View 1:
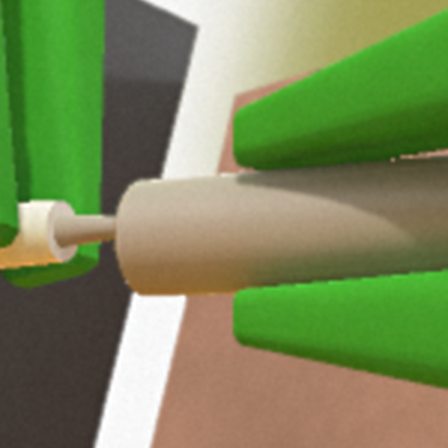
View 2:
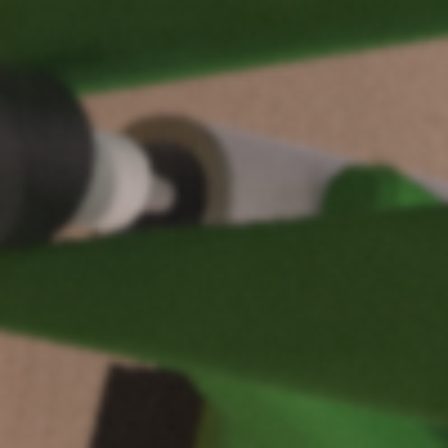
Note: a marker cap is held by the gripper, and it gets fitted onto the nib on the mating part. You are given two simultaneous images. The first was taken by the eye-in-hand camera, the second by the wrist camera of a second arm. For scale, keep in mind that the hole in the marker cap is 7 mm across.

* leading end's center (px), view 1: (142, 239)
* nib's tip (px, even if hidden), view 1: (122, 226)
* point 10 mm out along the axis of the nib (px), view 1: (220, 219)
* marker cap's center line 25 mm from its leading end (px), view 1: (410, 222)
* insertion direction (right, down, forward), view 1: [-0.85, -0.03, 0.53]
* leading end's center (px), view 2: (157, 196)
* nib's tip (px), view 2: (159, 195)
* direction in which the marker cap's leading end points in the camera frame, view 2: [-0.59, 0.01, -0.81]
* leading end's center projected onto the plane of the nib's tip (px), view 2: (141, 192)
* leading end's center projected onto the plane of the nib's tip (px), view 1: (122, 241)
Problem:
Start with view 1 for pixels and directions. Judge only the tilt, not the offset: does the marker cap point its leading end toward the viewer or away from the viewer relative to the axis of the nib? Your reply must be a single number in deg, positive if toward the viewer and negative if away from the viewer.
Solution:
1.1
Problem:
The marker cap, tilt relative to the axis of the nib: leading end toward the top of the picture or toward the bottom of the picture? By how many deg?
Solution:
up, 0.4°
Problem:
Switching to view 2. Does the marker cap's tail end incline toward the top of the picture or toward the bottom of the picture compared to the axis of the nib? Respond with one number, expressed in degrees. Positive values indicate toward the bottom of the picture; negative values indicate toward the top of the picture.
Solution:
-1.1
